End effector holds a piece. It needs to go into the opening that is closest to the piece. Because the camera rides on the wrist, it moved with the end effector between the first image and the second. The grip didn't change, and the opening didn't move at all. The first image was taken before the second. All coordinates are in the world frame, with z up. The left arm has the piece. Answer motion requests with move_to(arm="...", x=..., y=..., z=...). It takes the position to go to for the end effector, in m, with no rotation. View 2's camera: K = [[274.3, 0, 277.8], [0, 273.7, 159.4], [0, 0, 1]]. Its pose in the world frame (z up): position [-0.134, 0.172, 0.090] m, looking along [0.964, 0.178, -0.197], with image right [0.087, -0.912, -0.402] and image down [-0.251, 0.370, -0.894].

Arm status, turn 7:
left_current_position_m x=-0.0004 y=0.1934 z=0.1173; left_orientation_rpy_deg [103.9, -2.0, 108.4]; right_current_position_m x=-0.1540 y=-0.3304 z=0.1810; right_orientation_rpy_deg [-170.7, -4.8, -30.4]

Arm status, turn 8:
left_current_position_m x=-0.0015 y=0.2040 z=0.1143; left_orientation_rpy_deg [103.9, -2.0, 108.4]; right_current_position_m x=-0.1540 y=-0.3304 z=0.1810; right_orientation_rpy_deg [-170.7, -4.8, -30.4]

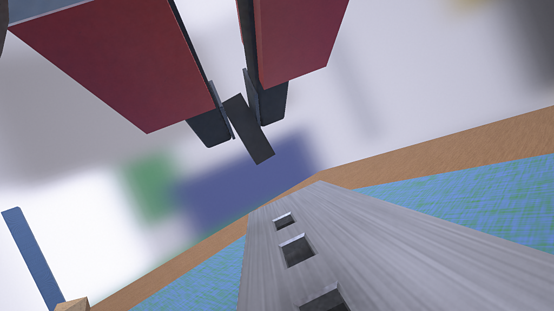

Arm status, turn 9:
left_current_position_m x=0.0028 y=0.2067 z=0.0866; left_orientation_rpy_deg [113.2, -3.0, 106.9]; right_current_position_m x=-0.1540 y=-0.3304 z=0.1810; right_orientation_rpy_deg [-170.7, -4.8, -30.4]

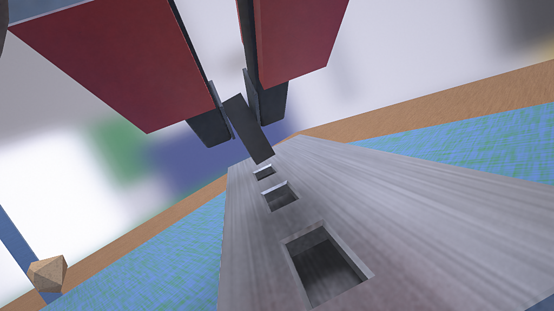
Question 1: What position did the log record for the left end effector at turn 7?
x=-0.0004 y=0.1934 z=0.1173
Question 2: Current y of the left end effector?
0.2067 m
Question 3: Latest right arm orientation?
[-170.7, -4.8, -30.4]
